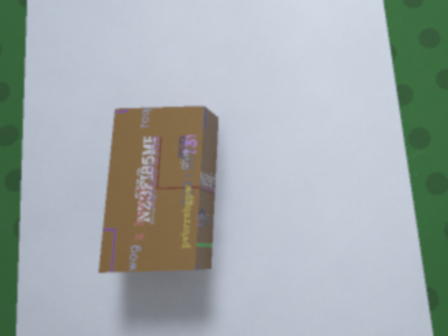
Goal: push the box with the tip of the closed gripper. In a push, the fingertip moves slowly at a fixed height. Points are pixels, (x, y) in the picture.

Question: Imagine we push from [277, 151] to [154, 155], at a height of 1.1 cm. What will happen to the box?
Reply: It slides, and turns counterclockwise by about 30° (seen from above).
